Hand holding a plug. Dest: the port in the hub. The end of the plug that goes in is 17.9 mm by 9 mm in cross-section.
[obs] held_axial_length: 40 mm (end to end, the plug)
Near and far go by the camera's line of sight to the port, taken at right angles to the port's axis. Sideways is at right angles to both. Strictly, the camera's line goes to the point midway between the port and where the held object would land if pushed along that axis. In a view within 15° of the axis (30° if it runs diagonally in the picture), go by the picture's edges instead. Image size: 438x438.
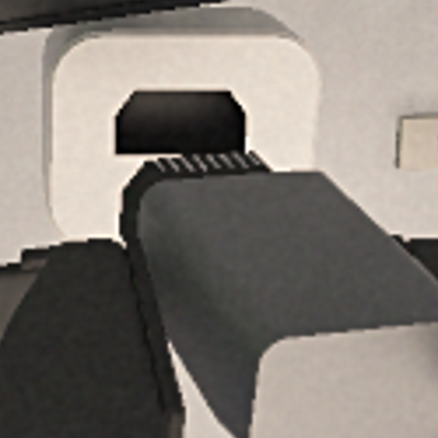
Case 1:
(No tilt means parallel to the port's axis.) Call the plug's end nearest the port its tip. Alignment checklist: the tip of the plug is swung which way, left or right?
left
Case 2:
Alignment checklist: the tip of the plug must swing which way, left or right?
right
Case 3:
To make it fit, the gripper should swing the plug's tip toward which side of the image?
Right
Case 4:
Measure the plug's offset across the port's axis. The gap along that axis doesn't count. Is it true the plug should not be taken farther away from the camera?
No
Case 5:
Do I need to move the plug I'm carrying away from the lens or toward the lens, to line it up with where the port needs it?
I need to move it away from the lens.
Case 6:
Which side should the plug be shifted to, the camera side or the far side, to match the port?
The far side, 1.4 mm.
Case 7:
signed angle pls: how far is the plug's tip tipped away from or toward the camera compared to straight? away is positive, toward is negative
-12°
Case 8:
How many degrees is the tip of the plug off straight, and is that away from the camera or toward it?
12°, toward the camera
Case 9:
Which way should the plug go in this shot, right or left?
It should go right.
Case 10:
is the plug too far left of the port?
yes
